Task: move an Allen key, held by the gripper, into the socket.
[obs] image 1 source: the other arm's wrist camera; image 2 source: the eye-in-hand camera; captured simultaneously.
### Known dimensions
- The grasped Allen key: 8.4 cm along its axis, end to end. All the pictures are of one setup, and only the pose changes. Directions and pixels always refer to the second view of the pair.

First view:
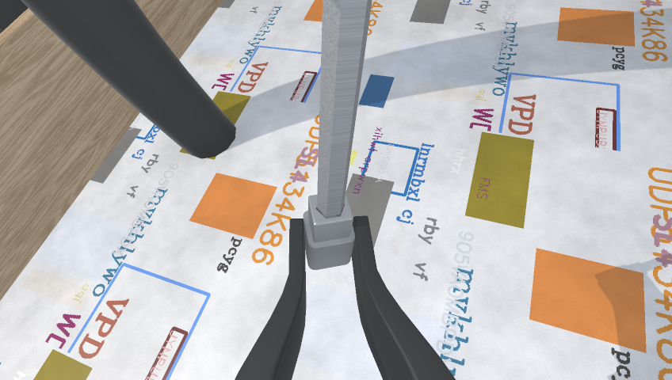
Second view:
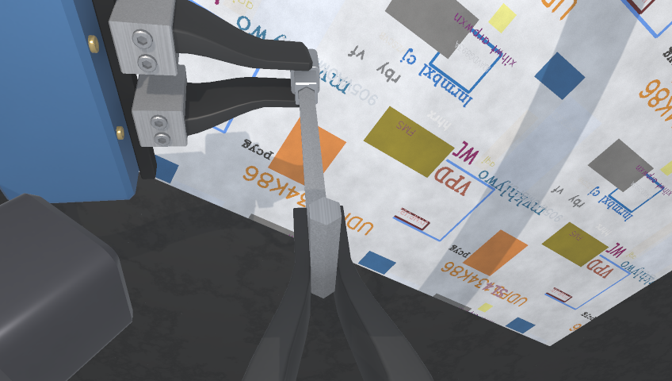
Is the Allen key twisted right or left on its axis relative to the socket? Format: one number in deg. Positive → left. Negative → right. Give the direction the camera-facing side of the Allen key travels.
0.0
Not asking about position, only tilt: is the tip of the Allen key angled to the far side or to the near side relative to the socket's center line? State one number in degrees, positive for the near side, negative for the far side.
0.0
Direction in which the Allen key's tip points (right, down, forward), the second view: [-0.10, -0.75, 0.65]

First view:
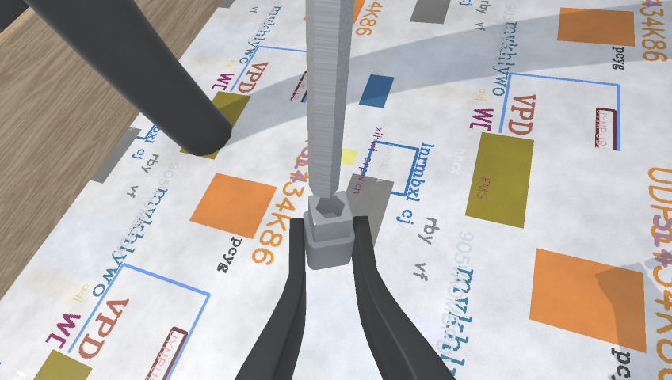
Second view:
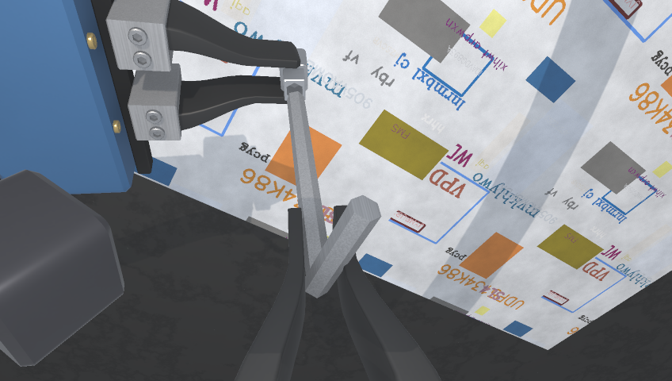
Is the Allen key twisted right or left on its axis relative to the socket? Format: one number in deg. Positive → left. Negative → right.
-18.9
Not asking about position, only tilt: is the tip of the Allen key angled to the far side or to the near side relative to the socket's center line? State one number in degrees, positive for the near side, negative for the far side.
0.0
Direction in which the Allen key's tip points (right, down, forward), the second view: [-0.15, -0.73, 0.66]

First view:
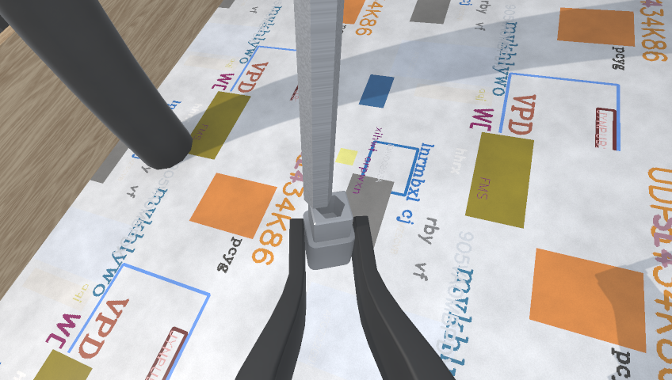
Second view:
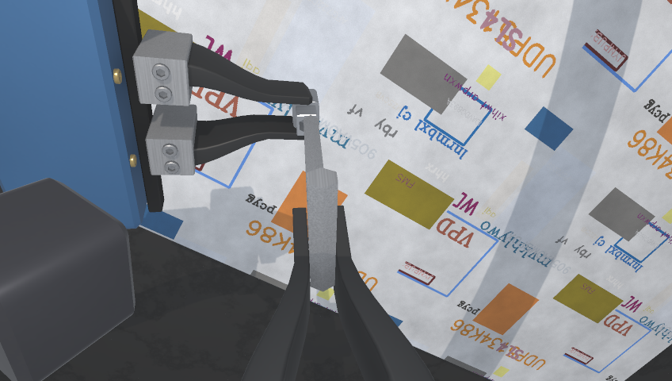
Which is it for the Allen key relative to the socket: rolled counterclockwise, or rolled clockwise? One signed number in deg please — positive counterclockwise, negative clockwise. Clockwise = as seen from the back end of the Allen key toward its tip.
0.0
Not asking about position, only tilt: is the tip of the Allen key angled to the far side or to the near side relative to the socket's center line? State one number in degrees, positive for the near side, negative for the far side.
-1.1
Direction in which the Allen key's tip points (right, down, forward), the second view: [-0.09, -0.60, 0.79]
